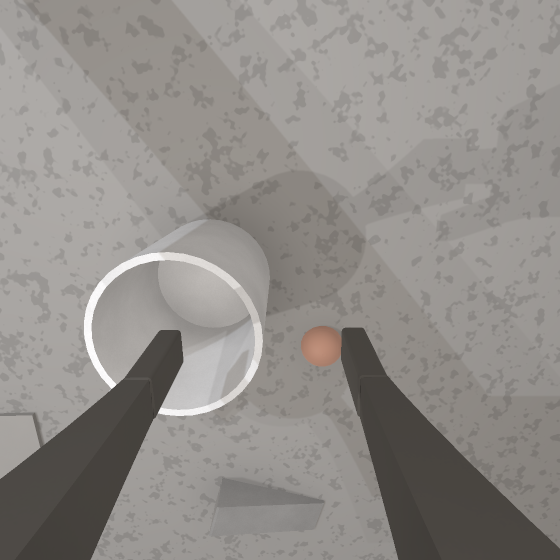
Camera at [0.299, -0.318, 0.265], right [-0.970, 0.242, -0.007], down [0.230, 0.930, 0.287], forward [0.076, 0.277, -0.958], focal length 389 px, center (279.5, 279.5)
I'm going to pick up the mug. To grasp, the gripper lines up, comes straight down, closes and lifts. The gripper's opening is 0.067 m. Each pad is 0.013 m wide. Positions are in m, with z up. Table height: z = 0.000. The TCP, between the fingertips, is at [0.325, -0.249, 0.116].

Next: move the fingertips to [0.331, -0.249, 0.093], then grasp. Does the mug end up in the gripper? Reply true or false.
true

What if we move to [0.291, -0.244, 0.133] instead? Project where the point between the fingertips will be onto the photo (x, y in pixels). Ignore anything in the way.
[351, 356]

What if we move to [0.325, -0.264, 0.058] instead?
[259, 274]

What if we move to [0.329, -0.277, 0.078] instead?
[244, 262]

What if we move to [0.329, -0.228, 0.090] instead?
[267, 360]

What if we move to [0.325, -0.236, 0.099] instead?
[270, 354]

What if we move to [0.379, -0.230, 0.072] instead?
[179, 360]

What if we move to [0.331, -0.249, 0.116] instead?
[250, 348]

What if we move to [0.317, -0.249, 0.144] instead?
[281, 375]
